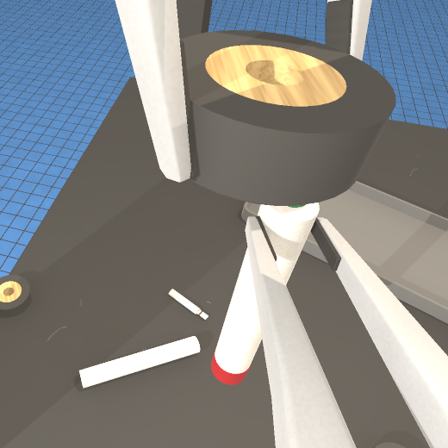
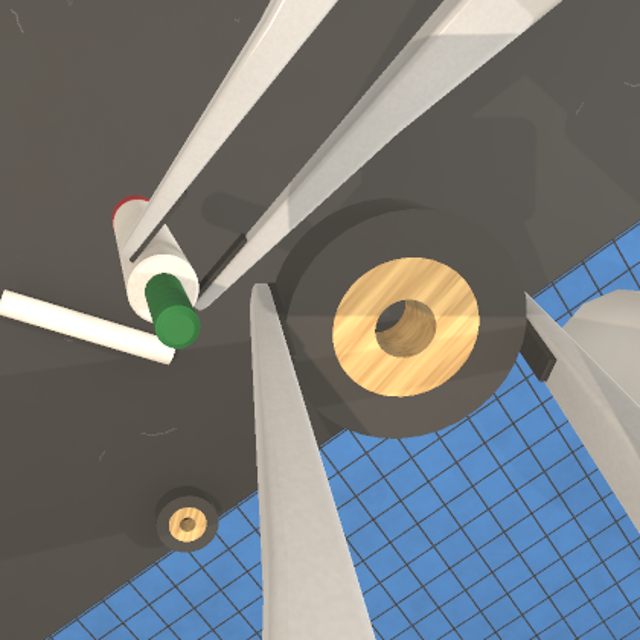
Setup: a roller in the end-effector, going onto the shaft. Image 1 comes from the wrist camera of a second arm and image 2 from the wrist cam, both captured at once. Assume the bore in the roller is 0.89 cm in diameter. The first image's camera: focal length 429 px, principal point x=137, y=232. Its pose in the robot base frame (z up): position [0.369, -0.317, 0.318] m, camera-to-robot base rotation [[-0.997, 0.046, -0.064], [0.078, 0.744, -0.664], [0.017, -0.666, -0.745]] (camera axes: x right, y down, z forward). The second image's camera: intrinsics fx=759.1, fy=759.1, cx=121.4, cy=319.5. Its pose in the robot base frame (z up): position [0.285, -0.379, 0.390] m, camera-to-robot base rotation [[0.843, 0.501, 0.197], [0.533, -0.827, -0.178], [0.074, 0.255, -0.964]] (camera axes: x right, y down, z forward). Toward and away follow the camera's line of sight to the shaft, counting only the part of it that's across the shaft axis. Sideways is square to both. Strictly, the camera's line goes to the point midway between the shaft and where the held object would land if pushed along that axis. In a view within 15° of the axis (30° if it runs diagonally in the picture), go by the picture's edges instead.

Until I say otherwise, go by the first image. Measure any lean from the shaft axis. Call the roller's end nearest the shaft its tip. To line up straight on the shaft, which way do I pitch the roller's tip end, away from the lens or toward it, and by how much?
Away from the lens, 2°
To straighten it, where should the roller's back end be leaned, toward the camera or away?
It should be leaned toward the camera.
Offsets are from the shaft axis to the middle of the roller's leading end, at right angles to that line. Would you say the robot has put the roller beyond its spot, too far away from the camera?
No
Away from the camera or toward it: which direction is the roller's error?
Toward the camera.
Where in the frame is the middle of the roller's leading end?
x=254, y=142
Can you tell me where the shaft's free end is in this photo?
x=326, y=109
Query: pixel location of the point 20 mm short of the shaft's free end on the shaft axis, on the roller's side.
x=361, y=14
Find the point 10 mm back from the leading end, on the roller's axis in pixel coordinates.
x=269, y=88
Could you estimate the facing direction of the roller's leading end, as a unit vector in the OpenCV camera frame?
[-0.06, 0.71, 0.70]
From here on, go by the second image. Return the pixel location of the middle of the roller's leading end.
x=377, y=306
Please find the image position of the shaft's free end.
x=178, y=329
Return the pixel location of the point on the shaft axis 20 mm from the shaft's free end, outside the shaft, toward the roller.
x=194, y=369
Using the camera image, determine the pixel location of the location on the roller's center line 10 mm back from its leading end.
x=399, y=323
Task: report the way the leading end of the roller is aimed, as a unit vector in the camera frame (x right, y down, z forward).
[0.00, -0.28, 0.96]
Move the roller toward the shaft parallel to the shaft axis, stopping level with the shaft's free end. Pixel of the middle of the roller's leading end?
x=364, y=296
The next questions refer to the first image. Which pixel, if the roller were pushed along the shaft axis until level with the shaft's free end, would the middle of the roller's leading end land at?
x=246, y=172
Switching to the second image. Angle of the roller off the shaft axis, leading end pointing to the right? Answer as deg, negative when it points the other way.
3
